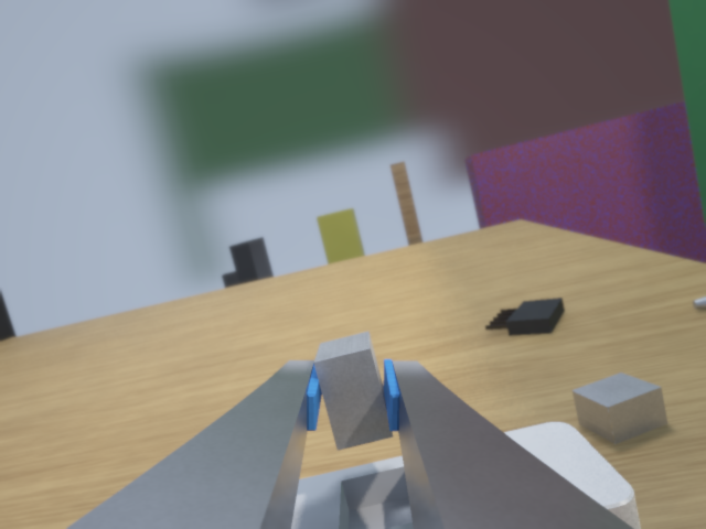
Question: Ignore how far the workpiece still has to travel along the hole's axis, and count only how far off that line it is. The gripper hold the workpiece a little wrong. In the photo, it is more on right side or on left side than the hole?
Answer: Right side
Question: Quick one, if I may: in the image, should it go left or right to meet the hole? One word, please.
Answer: left
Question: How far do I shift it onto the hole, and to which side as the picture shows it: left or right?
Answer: 1.4 mm to the left
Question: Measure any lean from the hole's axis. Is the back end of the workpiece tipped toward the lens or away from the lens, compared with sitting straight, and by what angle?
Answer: Away from the lens, 2.4°
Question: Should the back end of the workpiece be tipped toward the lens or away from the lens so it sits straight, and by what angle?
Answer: Toward the lens, 2.4°
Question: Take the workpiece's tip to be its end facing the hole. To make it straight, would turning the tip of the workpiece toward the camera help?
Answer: No
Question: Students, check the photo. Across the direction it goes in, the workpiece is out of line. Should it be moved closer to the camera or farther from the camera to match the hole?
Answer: Closer
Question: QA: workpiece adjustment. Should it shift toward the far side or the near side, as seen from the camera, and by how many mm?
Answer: Near side, 9.5 mm
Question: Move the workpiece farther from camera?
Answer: No
